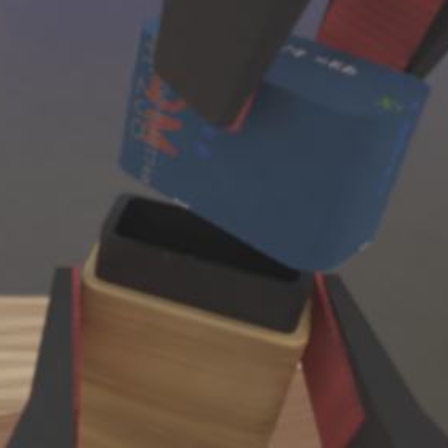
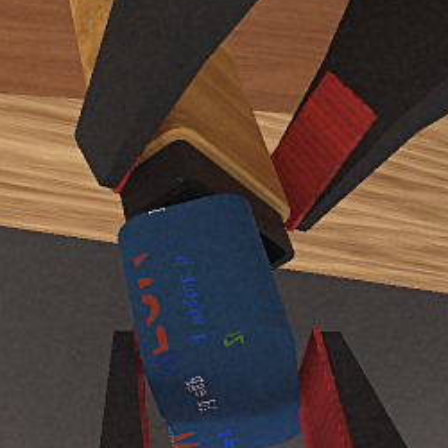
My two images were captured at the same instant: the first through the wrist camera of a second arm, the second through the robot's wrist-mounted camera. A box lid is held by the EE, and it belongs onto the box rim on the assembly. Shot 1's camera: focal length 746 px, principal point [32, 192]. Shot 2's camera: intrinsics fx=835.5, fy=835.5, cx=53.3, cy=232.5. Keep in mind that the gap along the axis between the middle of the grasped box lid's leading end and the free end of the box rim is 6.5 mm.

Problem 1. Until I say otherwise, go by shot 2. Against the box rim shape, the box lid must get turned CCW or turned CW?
CCW
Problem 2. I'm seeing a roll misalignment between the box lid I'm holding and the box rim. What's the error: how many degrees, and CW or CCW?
28° CW
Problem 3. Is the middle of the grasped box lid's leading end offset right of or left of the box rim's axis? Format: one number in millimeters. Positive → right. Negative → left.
-4.5
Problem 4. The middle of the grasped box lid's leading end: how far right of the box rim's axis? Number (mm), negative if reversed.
-4.5
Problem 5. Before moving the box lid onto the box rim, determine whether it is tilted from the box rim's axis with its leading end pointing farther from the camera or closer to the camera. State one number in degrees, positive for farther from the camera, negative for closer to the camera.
0
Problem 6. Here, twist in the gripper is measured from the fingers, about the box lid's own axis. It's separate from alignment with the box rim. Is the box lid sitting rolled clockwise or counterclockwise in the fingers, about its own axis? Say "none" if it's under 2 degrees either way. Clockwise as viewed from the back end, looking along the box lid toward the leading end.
Counterclockwise
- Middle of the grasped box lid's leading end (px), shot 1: [238, 195]
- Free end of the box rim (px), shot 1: [208, 237]
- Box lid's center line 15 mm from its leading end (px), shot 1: [261, 108]
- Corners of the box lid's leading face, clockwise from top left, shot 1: [104, 162], [183, 131], [386, 232], [313, 283]
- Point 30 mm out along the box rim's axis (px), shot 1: [253, 58]
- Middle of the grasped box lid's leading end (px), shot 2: [195, 274]
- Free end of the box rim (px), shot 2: [214, 239]
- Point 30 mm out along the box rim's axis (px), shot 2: [260, 397]
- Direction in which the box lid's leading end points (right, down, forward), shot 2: [-0.11, -0.77, 0.63]
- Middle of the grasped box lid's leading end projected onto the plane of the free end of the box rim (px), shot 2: [187, 243]
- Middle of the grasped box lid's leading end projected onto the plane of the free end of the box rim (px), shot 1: [229, 230]
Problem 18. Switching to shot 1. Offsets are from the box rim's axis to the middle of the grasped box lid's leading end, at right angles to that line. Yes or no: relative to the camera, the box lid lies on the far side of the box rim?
Yes
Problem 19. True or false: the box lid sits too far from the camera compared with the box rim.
True
